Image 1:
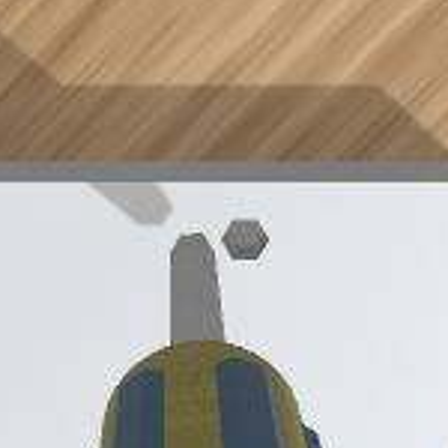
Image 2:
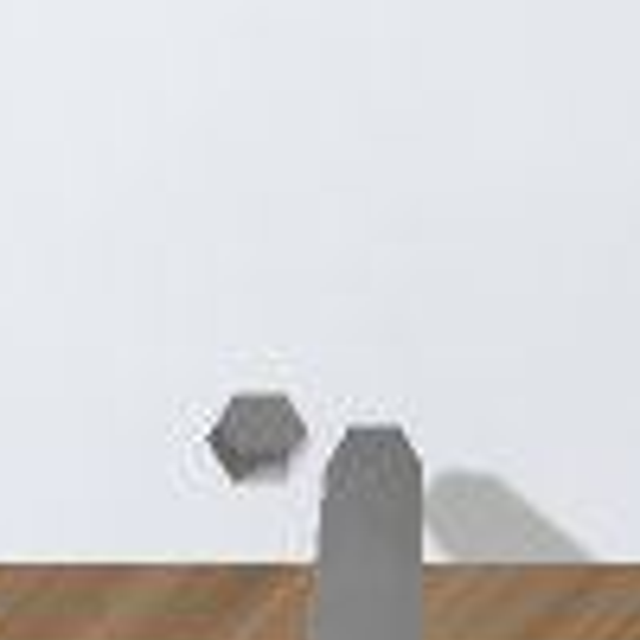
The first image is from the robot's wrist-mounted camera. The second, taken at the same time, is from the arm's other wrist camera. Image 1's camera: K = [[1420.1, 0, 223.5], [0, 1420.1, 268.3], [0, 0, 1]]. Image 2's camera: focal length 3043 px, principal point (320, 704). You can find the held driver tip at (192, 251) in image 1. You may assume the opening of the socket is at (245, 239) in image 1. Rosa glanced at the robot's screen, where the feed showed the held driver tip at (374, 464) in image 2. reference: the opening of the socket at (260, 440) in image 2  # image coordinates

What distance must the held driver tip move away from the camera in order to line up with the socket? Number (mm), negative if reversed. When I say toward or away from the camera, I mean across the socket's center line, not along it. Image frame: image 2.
0
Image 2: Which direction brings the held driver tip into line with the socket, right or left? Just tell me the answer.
Left
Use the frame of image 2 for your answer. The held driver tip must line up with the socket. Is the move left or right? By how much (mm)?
Left, 8 mm
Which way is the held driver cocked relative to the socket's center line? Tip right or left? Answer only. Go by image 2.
Right
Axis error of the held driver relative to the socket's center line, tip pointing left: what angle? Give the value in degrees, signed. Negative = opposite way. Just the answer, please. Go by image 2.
-2.0
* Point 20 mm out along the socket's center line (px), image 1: (247, 279)
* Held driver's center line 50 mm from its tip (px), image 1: (198, 364)
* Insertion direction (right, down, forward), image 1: [0.00, -0.29, 0.96]
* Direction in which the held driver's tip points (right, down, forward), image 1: [-0.04, -0.27, 0.96]
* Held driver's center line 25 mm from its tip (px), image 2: (366, 596)
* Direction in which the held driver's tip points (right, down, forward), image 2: [0.04, -0.39, 0.92]
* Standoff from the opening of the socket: 6 mm
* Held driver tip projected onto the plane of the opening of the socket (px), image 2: (373, 438)
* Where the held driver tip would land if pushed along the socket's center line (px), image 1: (193, 240)
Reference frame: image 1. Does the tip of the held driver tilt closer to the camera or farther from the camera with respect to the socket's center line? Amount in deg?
Farther, 1.4 degrees
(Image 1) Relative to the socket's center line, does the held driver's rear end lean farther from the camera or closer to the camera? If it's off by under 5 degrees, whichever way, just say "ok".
ok
